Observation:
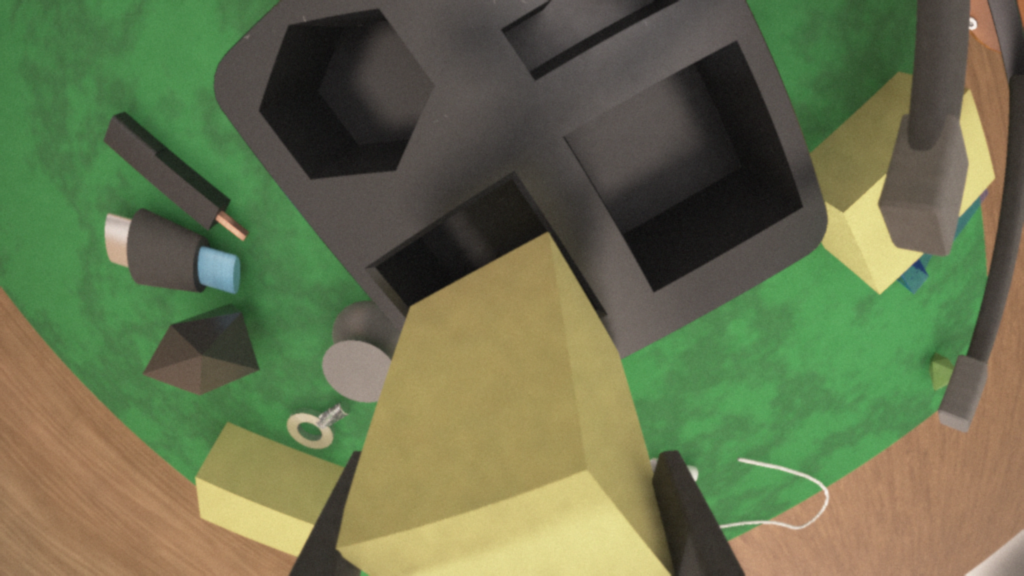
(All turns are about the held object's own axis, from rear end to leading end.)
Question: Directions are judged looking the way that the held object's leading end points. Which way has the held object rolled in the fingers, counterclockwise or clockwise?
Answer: counterclockwise

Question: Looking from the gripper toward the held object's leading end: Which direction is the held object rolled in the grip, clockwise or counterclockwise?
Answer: counterclockwise

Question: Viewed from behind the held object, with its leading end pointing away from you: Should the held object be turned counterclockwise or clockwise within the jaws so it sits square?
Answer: clockwise
